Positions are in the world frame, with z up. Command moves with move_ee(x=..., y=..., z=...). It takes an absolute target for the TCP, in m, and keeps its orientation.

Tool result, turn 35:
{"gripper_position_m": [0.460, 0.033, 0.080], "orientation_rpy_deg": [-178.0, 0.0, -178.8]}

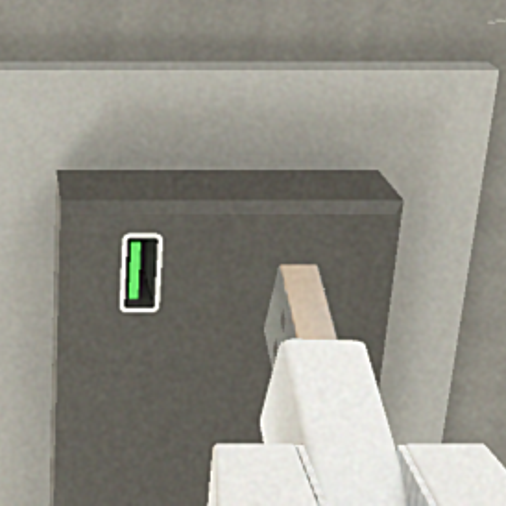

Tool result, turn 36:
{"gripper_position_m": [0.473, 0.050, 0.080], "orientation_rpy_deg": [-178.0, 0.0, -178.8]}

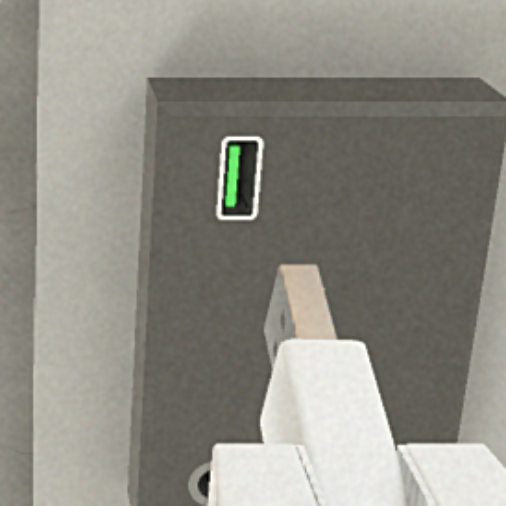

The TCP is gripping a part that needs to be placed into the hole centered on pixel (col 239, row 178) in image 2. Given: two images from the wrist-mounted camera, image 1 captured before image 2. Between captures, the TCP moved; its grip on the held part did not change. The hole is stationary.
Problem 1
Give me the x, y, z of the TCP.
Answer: [0.473, 0.050, 0.080]

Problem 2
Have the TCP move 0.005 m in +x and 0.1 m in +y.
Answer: move_ee(x=0.478, y=0.150, z=0.080)

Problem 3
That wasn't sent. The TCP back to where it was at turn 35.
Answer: move_ee(x=0.460, y=0.033, z=0.080)

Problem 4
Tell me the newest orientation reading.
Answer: [-178.0, 0.0, -178.8]
